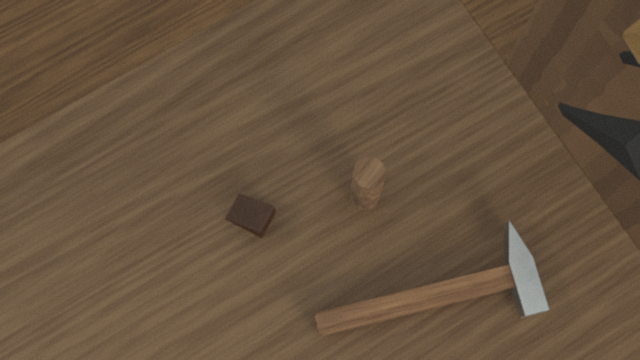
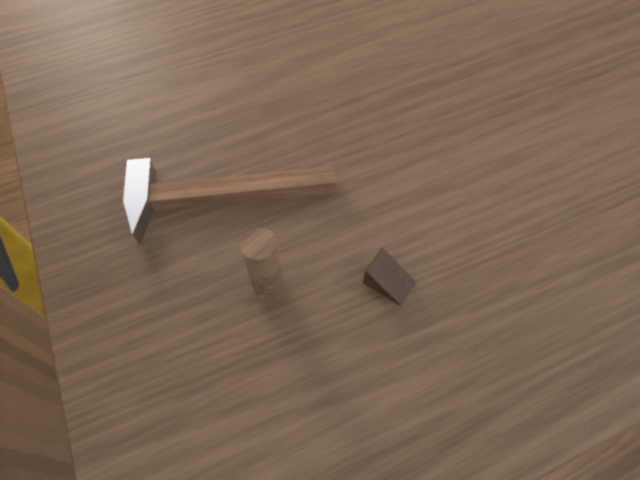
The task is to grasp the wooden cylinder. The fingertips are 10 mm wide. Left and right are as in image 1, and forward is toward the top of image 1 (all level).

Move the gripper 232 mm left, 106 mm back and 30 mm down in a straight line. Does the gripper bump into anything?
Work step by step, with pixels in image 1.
Path of the gripper's tip: [591, 82] to [307, 216]
Height above the table: 78 mm to 48 mm
After 160 mm, a finger hits the wooden cylinder at [380, 187].
Answer: Yes.
